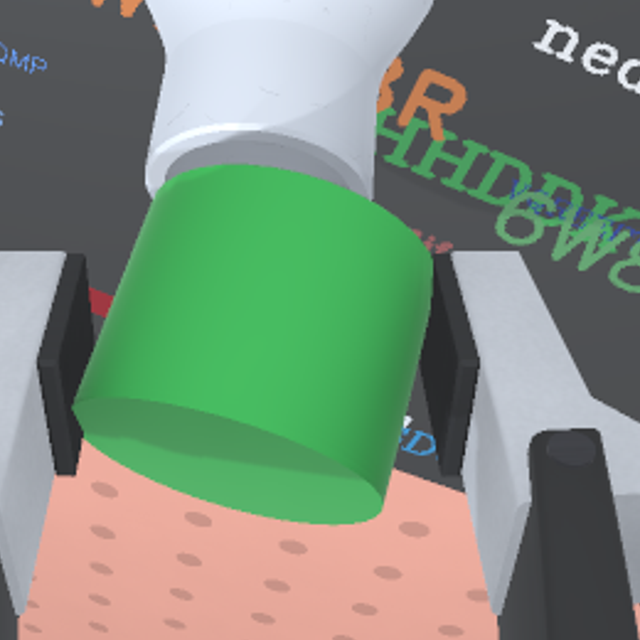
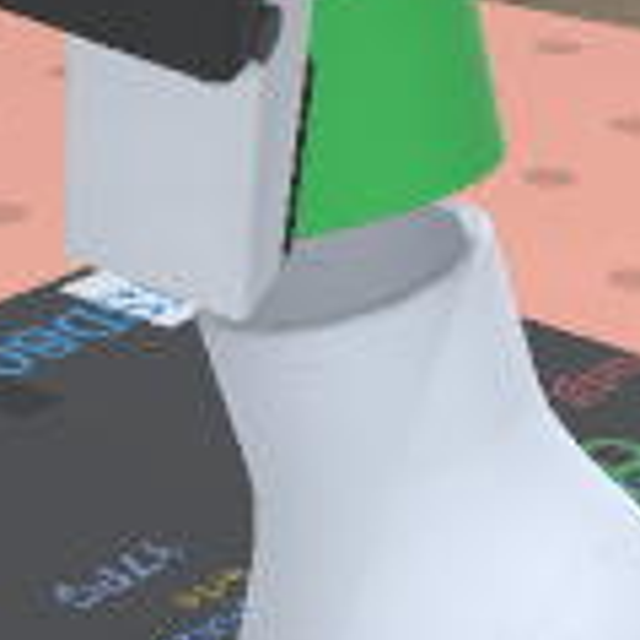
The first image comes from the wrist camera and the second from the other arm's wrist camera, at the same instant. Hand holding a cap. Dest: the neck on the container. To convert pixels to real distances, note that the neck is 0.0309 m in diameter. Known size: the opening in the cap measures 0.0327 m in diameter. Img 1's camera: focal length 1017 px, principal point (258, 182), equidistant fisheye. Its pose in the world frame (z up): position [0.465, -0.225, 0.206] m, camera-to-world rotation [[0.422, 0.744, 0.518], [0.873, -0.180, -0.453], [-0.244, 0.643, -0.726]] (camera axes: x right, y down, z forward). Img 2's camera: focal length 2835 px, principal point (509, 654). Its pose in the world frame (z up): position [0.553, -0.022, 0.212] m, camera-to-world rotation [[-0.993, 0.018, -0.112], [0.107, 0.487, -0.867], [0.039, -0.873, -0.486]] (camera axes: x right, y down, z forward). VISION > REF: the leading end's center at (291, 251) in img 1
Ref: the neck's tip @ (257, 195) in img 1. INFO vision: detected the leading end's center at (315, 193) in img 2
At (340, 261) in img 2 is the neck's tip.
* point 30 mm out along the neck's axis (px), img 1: (231, 405)
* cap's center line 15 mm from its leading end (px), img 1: (259, 356)
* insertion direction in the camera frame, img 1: [0.11, -0.84, 0.54]
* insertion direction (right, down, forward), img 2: [0.26, 0.83, 0.50]
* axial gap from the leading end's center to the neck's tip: 9.7 mm
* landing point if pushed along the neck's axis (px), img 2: (345, 284)
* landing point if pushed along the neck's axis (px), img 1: (298, 186)
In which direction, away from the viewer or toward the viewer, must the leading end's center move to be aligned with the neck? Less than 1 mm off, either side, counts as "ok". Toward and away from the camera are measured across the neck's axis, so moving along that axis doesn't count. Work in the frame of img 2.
away
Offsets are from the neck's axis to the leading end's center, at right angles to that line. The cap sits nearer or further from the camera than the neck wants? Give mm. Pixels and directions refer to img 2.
Nearer, 6.2 mm.
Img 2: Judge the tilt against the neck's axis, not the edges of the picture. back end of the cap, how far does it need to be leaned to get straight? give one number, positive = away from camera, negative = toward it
-9°
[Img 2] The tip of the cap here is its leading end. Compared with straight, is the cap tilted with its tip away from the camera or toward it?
It's tilted with its tip toward the camera.
